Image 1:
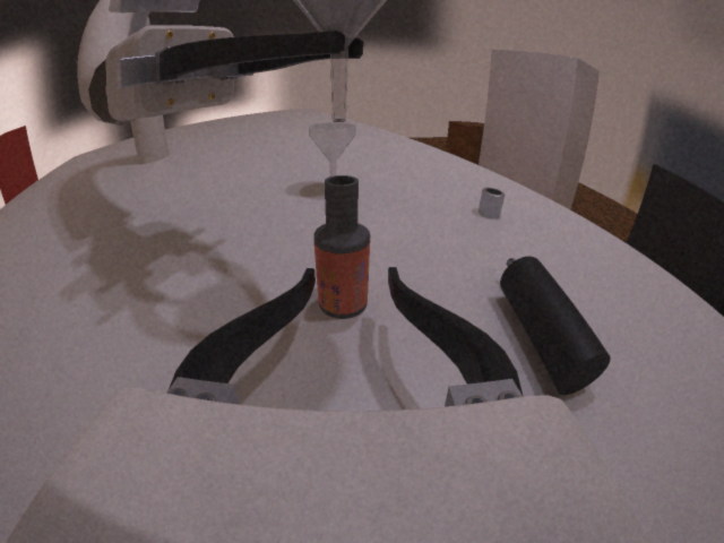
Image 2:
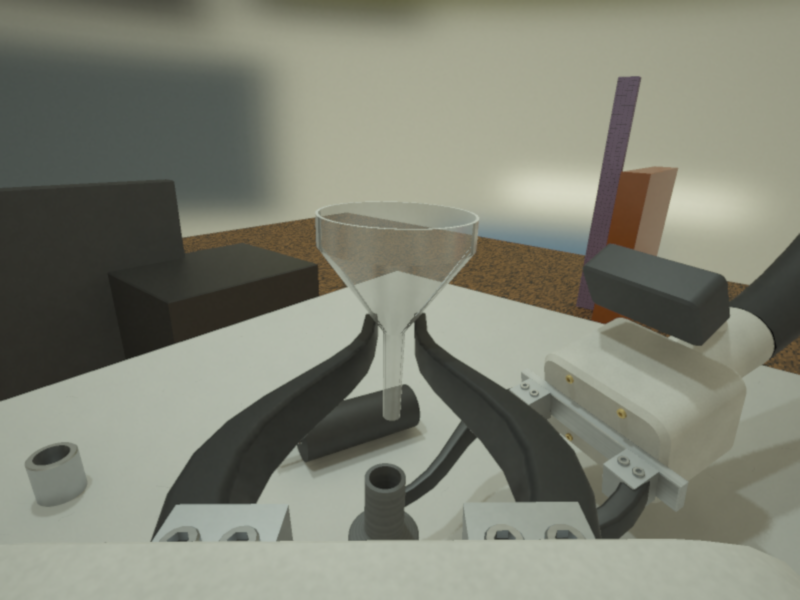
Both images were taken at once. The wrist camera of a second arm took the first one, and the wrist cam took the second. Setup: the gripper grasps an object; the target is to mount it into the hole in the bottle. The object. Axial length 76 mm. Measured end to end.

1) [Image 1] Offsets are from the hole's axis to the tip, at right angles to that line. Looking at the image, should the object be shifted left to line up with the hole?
No

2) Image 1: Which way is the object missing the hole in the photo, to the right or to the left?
It's missing it to the left.

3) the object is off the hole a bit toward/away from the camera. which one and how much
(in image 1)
toward, 1.5 mm

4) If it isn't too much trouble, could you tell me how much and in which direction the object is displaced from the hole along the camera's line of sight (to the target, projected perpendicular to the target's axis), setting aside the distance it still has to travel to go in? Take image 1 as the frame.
1.5 mm toward the camera

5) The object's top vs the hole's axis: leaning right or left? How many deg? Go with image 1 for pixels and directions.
0°
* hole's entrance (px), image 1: x=341, y=180
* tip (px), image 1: x=339, y=121
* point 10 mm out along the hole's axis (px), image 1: x=341, y=160
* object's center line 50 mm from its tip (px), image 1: x=339, y=14
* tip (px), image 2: x=391, y=415
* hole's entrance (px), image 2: x=385, y=477
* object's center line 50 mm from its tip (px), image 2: x=395, y=290
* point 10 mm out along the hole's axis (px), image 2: x=385, y=457
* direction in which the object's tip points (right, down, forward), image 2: [-0.04, 0.93, 0.36]
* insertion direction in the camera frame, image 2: [-0.04, 0.93, 0.36]
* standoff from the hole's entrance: 29.4 mm
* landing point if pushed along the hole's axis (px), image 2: x=389, y=477
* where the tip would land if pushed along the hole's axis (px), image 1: x=339, y=181
